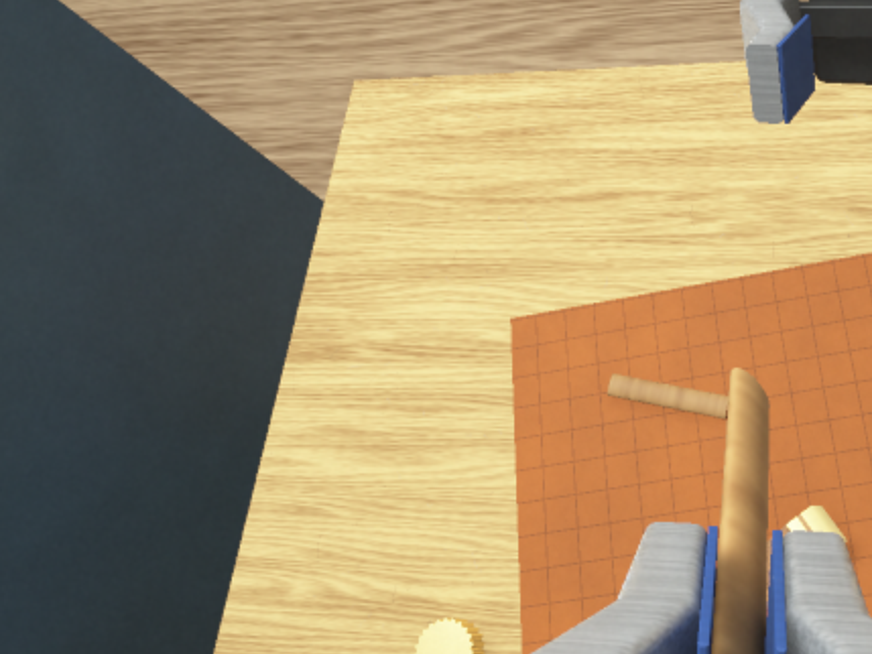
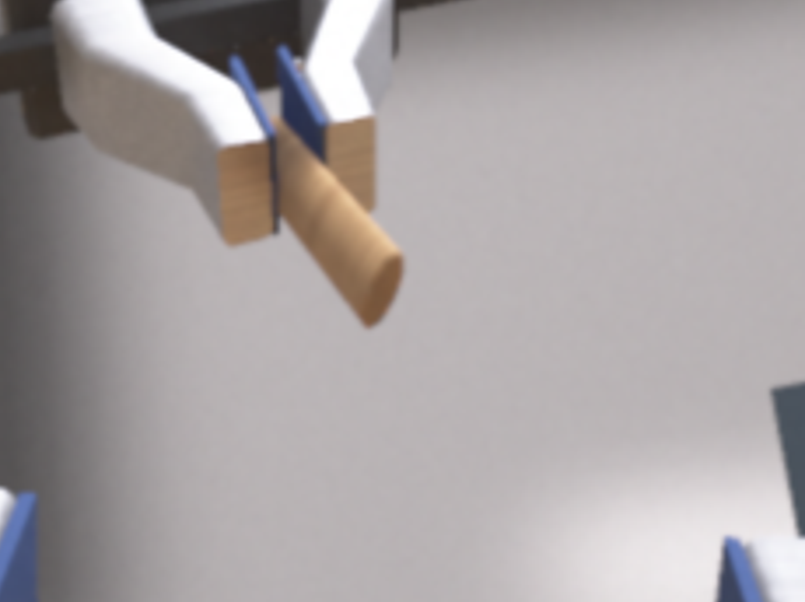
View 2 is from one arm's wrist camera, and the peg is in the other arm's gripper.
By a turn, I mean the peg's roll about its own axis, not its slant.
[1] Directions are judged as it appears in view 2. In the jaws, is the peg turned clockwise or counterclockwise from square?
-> Clockwise

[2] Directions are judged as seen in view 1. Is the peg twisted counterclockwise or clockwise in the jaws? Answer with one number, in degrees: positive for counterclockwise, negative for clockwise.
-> +30

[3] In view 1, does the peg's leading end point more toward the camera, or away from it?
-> Away

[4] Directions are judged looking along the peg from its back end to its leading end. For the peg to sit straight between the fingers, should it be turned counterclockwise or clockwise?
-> Clockwise
